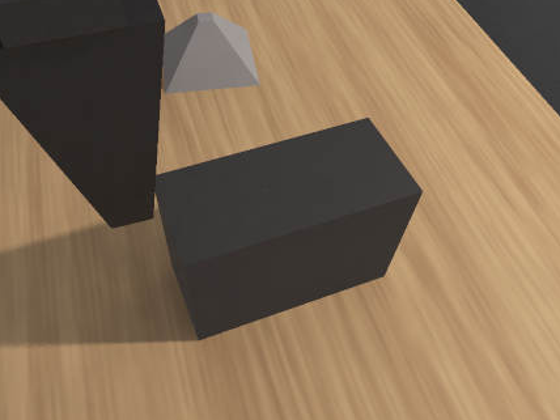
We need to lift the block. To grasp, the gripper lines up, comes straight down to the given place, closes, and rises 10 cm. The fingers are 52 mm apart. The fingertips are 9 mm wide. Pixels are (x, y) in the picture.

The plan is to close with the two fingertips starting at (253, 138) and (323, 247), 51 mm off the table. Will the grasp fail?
No.
